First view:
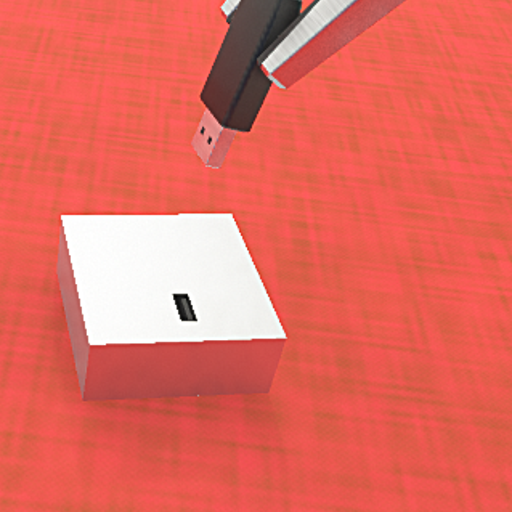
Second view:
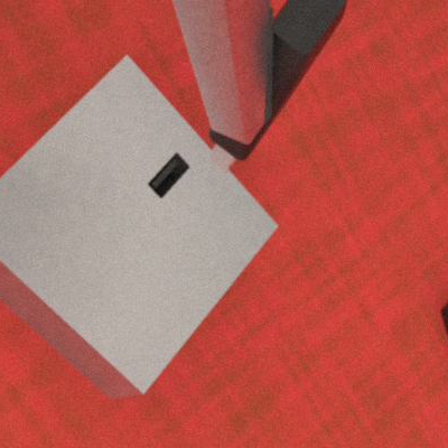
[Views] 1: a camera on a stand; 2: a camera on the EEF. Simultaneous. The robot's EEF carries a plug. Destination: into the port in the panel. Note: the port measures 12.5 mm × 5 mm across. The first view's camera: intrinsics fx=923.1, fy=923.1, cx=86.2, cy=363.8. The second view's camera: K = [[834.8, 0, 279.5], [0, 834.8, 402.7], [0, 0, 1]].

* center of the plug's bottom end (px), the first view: [204, 156]
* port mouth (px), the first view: [184, 307]
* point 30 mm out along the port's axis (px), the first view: [203, 221]
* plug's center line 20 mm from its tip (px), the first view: [236, 86]
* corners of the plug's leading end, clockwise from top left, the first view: [190, 144], [204, 147], [220, 169], [205, 166]
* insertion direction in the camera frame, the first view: [-0.09, 0.72, 0.69]
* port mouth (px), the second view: [169, 175]
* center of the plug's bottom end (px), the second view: [232, 144]
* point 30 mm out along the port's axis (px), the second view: [227, 136]
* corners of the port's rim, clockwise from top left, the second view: [176, 151], [190, 166], [161, 199], [147, 184]
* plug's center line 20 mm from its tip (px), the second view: [261, 94]
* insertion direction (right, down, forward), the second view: [-0.54, 0.05, 0.84]
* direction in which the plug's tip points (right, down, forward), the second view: [-0.32, 0.16, 0.94]
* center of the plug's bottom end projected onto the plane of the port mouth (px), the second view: [144, 200]
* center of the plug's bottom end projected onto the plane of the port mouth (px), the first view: [178, 285]
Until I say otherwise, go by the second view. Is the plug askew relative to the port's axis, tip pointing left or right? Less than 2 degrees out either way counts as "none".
right
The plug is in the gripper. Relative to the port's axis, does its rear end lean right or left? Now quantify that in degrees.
14 degrees left
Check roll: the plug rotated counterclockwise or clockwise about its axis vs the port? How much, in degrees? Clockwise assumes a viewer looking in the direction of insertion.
5 degrees counterclockwise
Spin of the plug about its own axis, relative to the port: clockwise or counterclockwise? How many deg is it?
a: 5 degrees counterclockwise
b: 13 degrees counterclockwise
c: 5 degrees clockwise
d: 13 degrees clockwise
a
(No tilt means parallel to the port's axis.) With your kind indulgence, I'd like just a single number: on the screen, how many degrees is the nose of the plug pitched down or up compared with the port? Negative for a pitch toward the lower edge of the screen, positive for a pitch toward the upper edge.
-6°
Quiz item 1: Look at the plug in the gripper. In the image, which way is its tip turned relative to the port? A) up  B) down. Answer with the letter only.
B
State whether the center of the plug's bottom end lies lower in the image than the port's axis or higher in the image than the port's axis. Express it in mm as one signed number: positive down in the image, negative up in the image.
7
